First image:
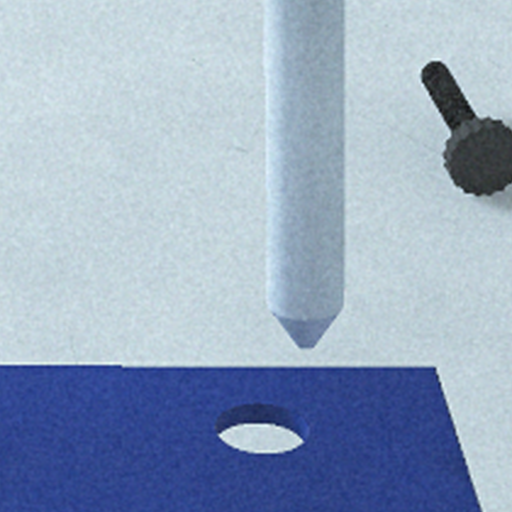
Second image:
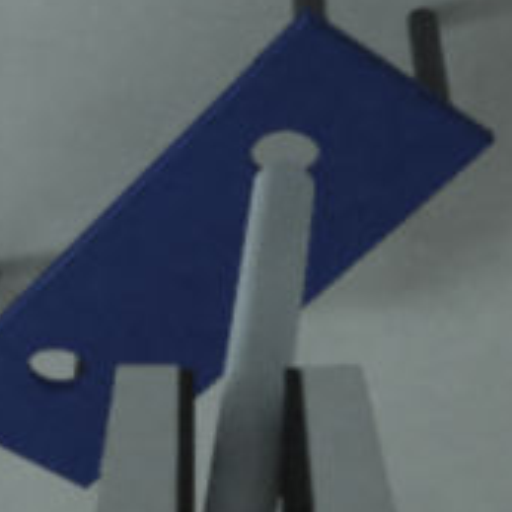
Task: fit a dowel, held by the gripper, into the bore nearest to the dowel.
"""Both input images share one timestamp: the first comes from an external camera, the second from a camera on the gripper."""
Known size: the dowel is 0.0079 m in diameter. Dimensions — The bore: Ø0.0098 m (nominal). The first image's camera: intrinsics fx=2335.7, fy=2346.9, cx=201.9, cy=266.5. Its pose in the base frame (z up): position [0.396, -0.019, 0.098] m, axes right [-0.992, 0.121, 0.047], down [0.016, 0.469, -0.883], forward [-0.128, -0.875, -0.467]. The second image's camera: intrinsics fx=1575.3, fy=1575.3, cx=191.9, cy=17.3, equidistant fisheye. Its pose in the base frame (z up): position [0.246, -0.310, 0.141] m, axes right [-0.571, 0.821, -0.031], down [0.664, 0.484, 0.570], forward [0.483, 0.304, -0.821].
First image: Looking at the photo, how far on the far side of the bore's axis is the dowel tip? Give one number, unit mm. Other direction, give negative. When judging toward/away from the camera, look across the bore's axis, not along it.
4
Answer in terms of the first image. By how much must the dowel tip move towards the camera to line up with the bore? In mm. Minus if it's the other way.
4
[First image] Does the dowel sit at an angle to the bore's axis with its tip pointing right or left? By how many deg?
Right, 4°
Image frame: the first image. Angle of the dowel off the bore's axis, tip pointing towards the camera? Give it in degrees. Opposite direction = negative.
4
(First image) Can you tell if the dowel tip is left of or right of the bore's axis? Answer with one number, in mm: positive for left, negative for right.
-4
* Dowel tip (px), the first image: (306, 345)
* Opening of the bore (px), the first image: (261, 427)
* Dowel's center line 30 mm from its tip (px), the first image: (305, 70)
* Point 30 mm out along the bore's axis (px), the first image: (279, 166)
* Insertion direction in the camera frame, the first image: [-0.05, 0.88, 0.47]
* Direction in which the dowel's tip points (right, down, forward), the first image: [0.02, 0.92, 0.40]
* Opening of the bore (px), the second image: (285, 158)
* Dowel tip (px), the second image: (287, 163)
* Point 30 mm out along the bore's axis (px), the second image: (288, 310)
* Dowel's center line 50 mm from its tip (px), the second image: (248, 449)
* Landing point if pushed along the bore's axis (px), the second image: (286, 127)
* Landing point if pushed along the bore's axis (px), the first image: (301, 410)
